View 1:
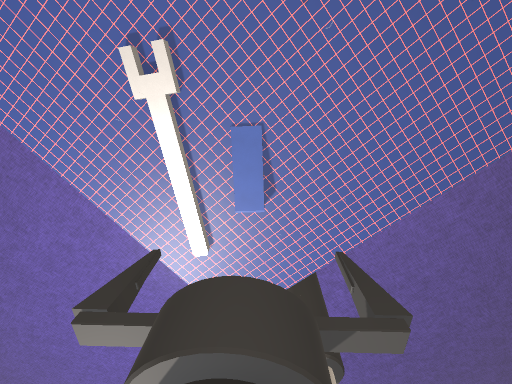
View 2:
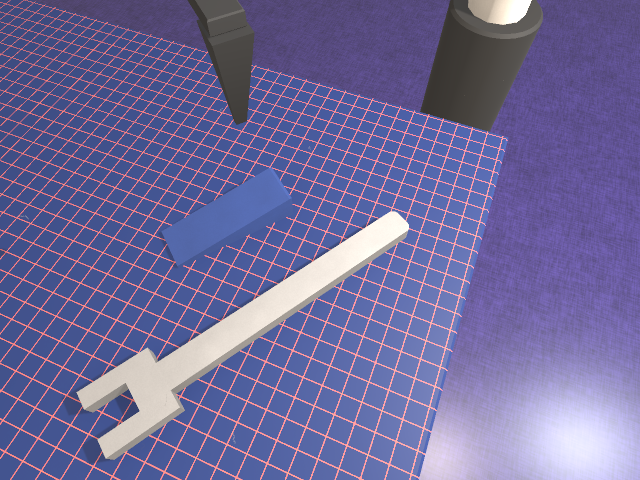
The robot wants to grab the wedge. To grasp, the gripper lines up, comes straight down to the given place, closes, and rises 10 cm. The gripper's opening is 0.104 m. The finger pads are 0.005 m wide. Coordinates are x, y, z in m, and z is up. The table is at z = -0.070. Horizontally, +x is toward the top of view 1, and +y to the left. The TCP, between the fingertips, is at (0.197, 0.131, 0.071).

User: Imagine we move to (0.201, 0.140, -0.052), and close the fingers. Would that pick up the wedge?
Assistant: No.
